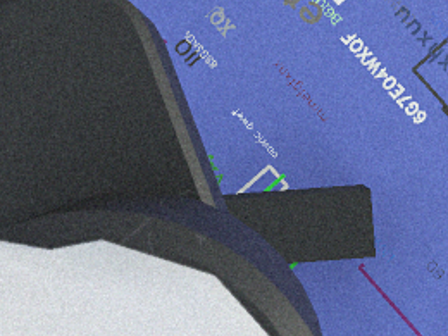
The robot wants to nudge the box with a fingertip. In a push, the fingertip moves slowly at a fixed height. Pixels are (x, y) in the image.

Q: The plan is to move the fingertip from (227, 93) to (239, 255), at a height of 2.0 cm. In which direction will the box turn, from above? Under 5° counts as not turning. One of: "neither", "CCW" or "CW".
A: CCW
